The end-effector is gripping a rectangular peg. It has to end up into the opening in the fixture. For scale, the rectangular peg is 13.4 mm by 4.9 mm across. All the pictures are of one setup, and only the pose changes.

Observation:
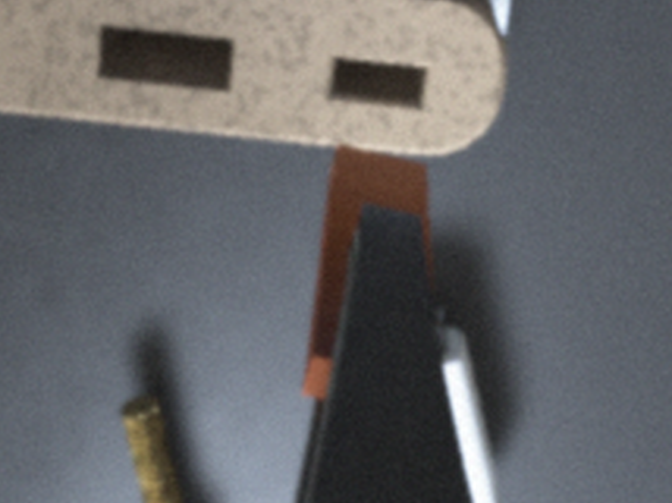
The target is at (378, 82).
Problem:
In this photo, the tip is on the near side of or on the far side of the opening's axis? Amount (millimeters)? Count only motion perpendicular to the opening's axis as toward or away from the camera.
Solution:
far side, 4.6 mm
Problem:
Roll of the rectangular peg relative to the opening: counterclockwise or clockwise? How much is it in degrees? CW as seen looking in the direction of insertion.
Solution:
clockwise, 7 deg
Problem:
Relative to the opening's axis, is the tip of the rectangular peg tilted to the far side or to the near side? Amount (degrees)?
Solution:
far side, 1 deg
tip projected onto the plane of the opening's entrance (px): (374, 109)
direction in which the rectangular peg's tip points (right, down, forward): [0.00, -0.37, 0.93]

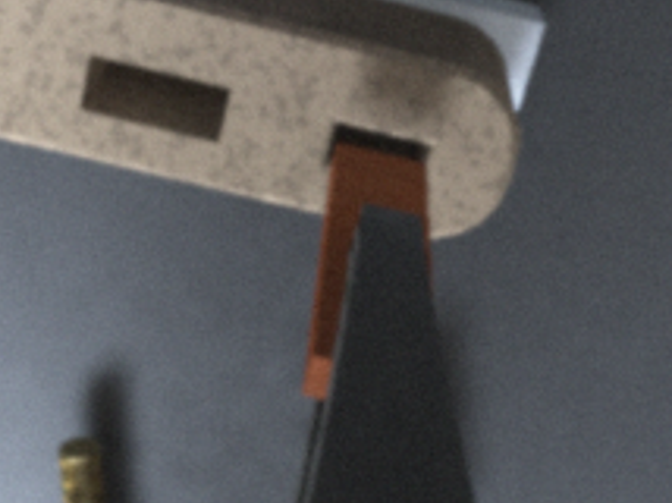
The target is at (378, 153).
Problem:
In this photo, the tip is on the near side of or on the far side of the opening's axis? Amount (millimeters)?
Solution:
0.0 mm
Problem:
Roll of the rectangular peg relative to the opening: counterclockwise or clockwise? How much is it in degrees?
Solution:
0 deg
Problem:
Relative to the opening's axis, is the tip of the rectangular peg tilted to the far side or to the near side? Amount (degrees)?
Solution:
0 deg
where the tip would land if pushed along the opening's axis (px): (378, 153)
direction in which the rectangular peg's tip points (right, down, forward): [0.00, -0.37, 0.93]

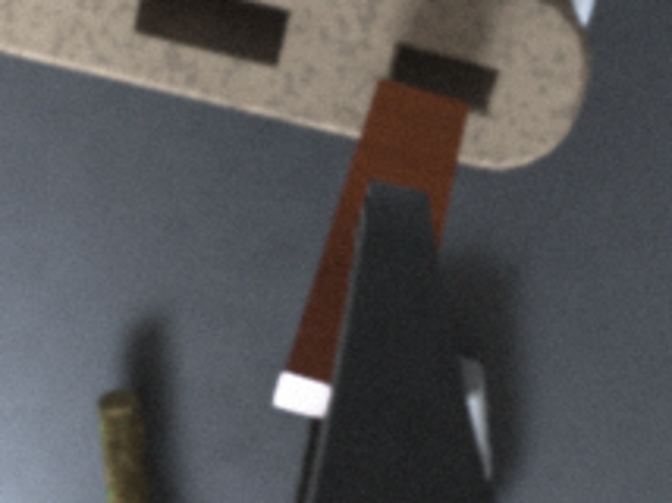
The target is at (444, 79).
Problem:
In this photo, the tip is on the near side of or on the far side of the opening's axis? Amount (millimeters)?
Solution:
far side, 2.3 mm
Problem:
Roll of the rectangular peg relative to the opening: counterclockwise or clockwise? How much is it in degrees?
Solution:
0 deg
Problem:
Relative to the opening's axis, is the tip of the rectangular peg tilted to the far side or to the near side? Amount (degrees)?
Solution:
near side, 13 deg
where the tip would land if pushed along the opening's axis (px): (419, 95)
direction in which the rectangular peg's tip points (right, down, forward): [0.16, -0.57, 0.80]

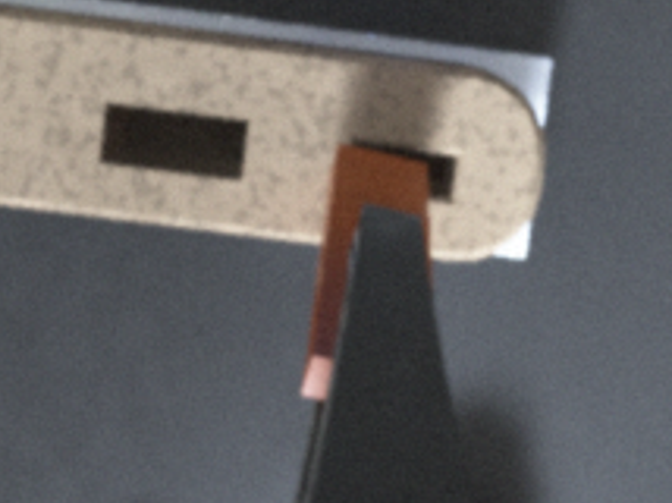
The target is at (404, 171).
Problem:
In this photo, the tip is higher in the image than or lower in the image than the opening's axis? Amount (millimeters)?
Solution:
higher, 0.6 mm
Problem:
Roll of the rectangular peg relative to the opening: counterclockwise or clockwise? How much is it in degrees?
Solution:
clockwise, 7 deg
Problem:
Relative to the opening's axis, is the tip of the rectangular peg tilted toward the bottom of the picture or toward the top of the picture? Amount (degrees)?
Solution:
up, 17 deg
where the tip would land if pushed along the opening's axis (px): (378, 167)
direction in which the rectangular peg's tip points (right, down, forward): [0.00, -0.37, 0.93]

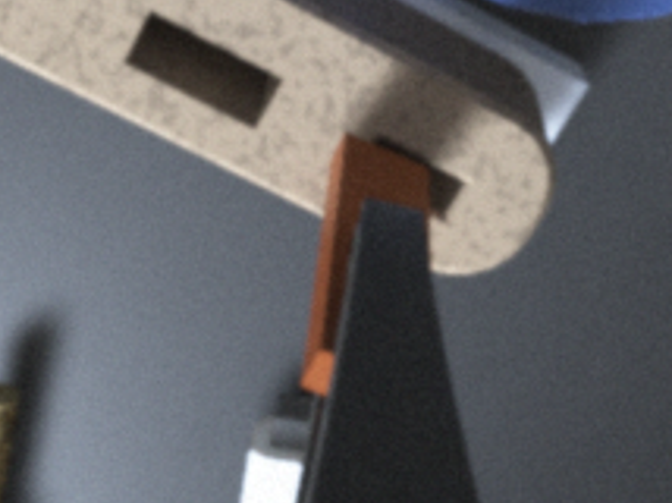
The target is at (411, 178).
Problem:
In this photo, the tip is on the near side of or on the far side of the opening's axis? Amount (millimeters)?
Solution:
near side, 2.4 mm
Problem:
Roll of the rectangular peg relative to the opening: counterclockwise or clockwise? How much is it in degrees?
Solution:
counterclockwise, 3 deg
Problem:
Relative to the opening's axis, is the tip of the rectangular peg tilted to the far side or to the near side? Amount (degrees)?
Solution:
near side, 1 deg
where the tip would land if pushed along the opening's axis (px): (379, 163)
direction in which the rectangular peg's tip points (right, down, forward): [0.01, -0.39, 0.92]

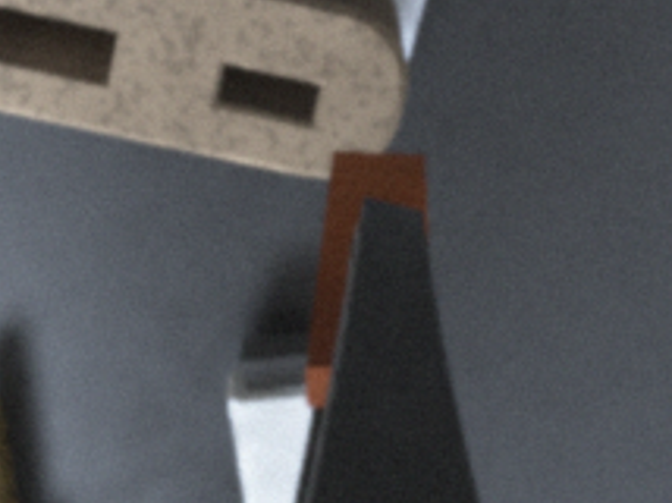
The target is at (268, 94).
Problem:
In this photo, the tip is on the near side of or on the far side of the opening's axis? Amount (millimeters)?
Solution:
far side, 7.1 mm
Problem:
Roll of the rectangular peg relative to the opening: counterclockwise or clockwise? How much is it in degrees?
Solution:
counterclockwise, 12 deg
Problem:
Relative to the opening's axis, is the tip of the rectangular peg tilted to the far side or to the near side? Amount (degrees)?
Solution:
far side, 1 deg
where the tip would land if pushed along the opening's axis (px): (375, 137)
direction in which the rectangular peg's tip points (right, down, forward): [0.00, -0.37, 0.93]

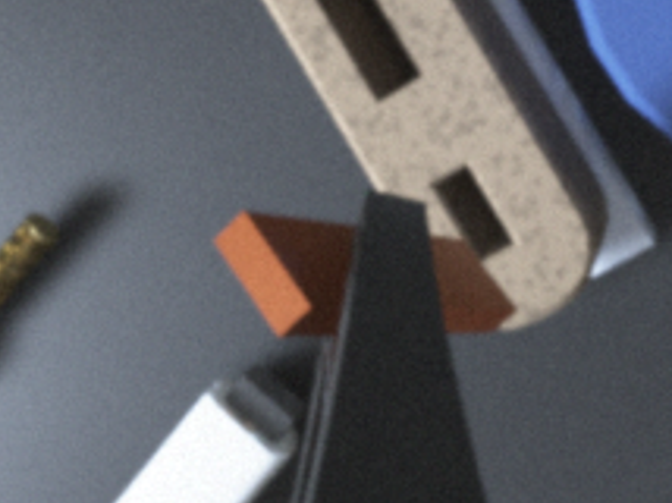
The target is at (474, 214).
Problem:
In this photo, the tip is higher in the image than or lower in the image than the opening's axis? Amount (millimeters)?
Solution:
lower, 4.8 mm
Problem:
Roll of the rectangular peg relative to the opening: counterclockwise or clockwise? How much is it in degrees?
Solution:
counterclockwise, 14 deg
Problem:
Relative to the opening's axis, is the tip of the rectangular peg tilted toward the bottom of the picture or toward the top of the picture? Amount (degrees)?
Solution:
down, 15 deg
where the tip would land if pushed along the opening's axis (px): (504, 244)
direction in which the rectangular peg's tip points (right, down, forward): [0.46, 0.14, 0.88]

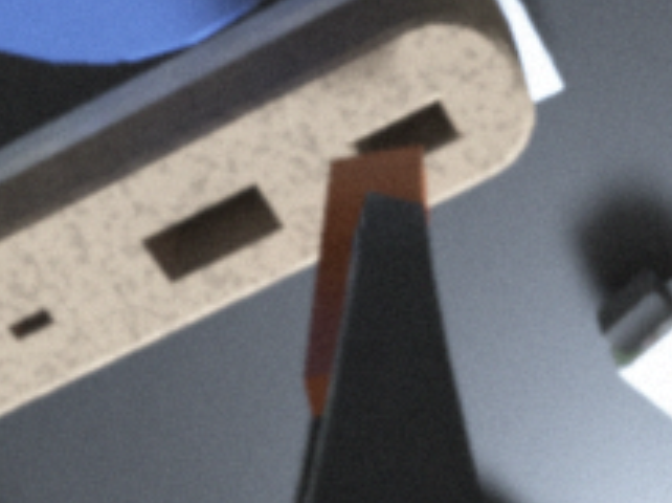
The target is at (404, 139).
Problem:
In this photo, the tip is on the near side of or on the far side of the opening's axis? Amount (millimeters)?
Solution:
far side, 0.8 mm
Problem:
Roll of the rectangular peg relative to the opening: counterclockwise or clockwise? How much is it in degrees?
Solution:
clockwise, 19 deg
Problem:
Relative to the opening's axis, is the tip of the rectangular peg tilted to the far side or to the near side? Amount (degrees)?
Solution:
far side, 2 deg
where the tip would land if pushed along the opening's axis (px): (378, 144)
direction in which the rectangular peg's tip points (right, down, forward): [0.00, -0.37, 0.93]
